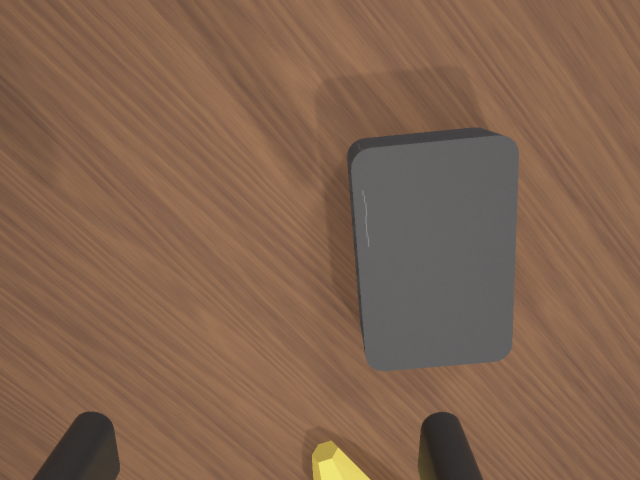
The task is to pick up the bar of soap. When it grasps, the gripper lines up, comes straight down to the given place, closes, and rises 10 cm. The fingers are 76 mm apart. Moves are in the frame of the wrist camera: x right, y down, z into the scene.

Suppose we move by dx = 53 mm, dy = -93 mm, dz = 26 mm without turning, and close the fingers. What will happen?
A finger catches its edge, and pushes it aside.

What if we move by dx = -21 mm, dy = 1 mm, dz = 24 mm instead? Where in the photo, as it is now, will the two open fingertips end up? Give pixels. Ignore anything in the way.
(81, 412) and (331, 412)

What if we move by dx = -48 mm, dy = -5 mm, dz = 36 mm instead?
(17, 382) and (248, 383)
